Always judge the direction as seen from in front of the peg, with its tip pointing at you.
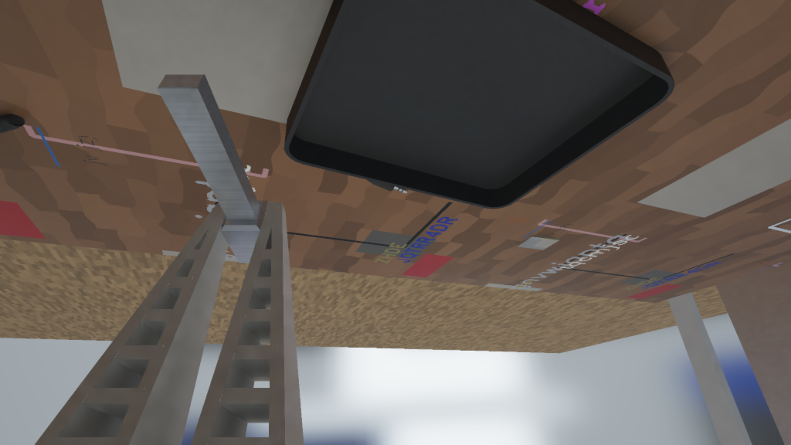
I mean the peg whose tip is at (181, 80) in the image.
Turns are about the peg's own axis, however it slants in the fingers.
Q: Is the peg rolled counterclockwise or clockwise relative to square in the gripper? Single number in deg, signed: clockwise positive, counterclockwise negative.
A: 0
